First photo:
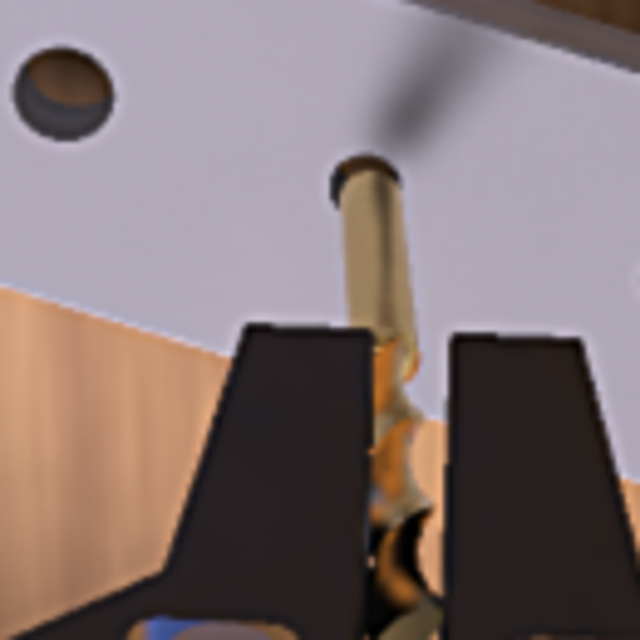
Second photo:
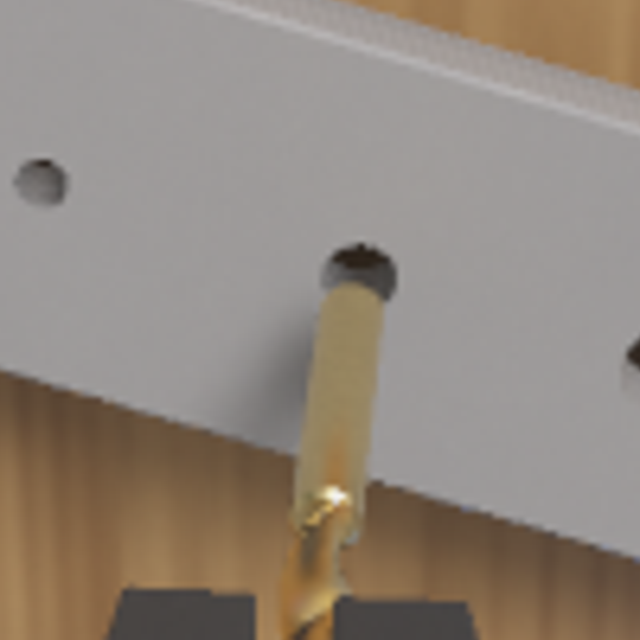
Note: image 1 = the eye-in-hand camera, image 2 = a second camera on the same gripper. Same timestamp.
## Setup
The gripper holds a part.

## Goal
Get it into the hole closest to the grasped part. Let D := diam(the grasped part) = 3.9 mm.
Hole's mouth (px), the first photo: (365, 187)
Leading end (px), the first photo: (370, 198)
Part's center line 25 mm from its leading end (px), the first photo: (385, 373)
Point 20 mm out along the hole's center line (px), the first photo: (354, 330)
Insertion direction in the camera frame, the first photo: [0.09, -0.31, 0.95]
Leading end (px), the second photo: (352, 310)
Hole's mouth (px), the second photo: (359, 279)
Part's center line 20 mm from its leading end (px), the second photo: (329, 489)
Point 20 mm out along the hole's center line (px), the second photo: (360, 443)
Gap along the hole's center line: 0.29 cm
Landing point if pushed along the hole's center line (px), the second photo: (351, 288)
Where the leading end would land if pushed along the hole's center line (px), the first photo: (372, 179)
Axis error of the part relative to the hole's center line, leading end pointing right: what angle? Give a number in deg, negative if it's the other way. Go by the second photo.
4
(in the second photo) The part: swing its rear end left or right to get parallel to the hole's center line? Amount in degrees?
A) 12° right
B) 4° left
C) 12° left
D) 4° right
D
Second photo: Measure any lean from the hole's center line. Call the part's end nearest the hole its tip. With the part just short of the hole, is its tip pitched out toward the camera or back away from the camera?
Out toward the camera
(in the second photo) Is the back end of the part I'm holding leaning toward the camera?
No.
